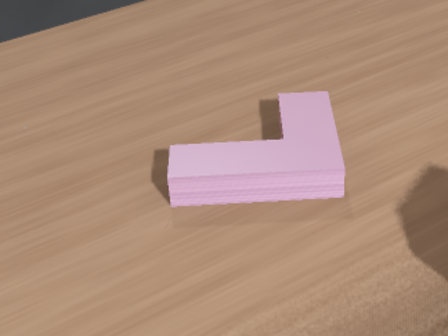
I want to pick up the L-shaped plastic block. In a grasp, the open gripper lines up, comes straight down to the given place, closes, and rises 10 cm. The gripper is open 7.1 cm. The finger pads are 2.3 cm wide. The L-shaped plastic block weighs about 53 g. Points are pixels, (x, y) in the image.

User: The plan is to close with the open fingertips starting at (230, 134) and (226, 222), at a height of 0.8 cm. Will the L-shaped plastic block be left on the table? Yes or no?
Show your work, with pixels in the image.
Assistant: Way in: clear.
The fingers overlap it by 0.9 cm from their tips.
Width at the pads: 2.7 cm
Once gripped, the pads press on it head-on.
Weight: about 53 g
Center of mass: (274, 155), 2.6 cm horizontally from the middle of where it's gripped
The pads can hold that.
Answer: No
